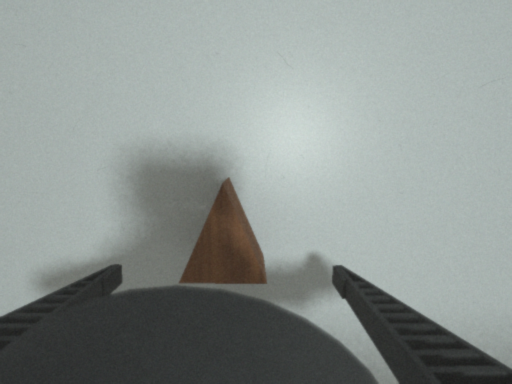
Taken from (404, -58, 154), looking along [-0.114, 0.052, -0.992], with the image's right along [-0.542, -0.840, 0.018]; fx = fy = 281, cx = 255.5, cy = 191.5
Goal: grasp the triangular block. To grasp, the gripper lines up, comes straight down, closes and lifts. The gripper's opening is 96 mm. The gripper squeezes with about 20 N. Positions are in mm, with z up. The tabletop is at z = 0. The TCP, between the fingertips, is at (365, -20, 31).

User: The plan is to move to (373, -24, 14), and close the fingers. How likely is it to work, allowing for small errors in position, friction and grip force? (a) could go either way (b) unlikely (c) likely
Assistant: c

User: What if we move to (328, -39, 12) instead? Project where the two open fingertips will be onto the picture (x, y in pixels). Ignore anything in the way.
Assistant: (208, 296) and (387, 296)

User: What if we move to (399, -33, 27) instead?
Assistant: (105, 195) and (316, 196)
